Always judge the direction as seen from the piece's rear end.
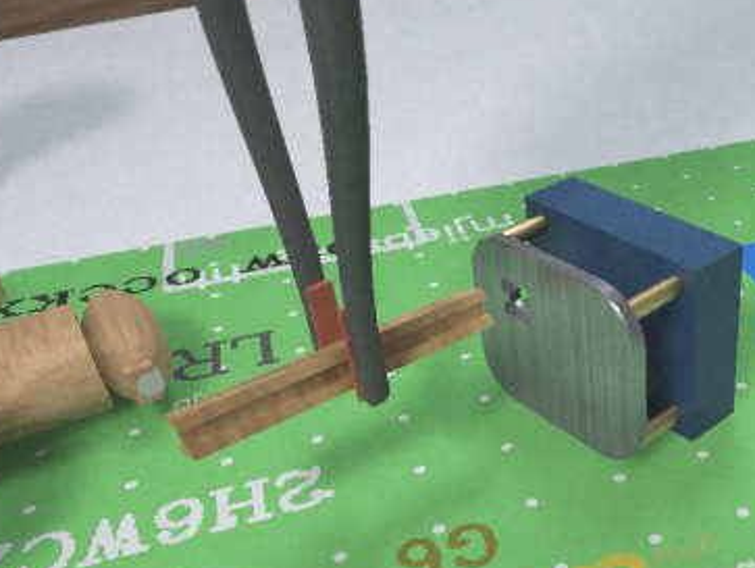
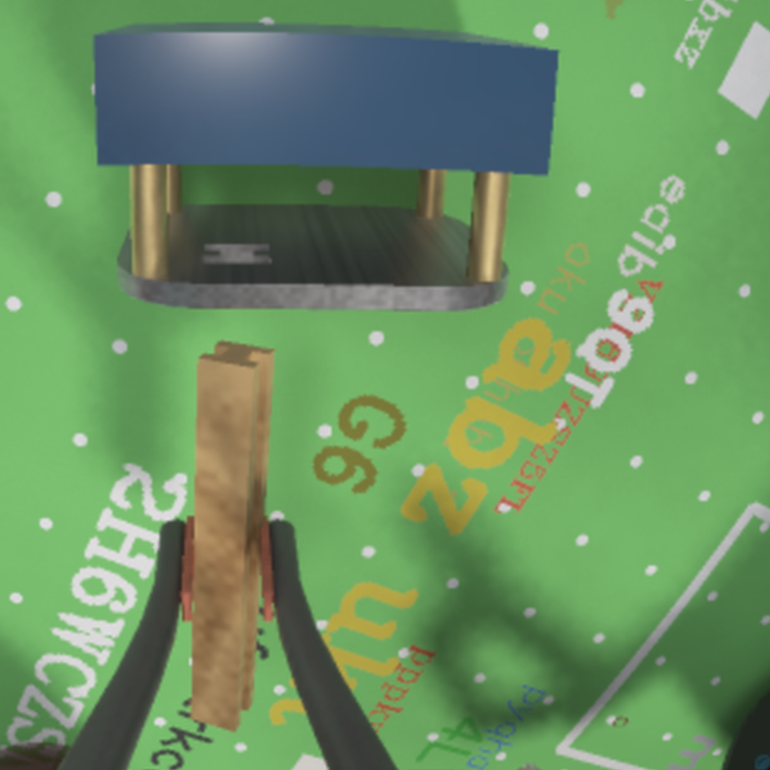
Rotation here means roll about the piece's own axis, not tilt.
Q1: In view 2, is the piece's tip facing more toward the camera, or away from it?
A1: toward
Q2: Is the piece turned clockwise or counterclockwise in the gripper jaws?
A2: counterclockwise
